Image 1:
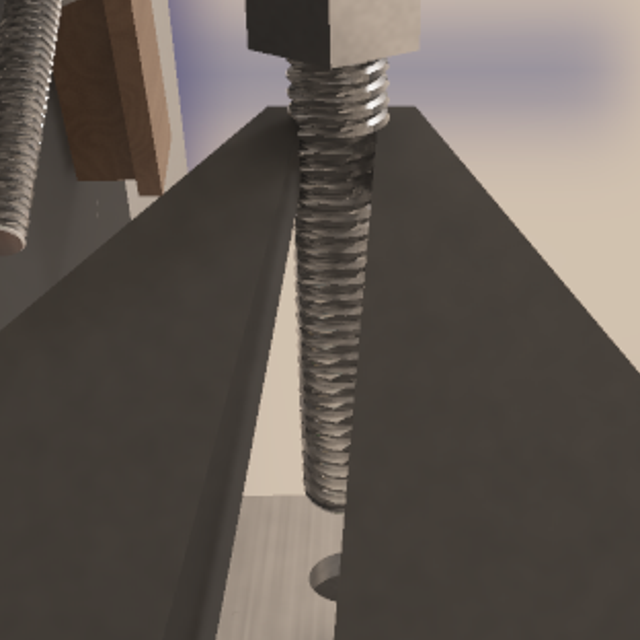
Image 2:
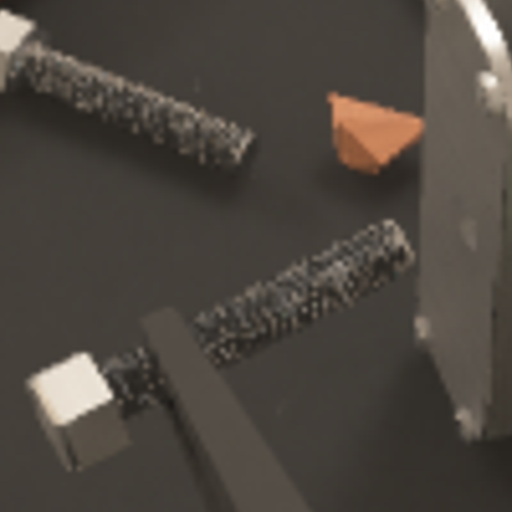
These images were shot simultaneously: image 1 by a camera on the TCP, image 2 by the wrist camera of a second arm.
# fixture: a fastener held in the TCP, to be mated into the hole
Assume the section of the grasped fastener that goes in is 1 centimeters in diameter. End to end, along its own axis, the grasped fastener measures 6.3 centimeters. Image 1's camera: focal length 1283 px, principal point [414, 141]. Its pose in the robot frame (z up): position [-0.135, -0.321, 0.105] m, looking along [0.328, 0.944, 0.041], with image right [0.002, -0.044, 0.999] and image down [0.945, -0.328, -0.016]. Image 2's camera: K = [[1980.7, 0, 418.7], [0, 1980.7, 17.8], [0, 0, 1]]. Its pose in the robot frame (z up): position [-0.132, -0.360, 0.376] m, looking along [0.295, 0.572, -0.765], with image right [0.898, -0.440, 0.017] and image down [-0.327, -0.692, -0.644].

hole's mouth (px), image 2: [464, 218]
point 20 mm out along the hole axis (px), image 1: [351, 416]
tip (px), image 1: [347, 487]
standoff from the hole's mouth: 11.7 mm

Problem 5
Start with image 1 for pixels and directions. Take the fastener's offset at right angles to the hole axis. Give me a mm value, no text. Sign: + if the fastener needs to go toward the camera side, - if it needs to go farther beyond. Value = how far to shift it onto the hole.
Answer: -0.7

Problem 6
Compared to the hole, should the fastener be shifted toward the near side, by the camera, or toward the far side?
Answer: Toward the far side, 0.7 mm.
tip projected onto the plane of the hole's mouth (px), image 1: [349, 580]
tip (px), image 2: [399, 244]
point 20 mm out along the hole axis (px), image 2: [350, 254]
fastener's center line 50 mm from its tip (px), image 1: [337, 71]
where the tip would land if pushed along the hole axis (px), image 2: [465, 223]
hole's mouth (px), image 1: [354, 576]

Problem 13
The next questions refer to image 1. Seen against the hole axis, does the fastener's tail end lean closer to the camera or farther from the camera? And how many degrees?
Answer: closer, 11°

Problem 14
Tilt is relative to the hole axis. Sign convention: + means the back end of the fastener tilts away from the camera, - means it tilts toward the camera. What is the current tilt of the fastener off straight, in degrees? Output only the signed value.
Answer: -11
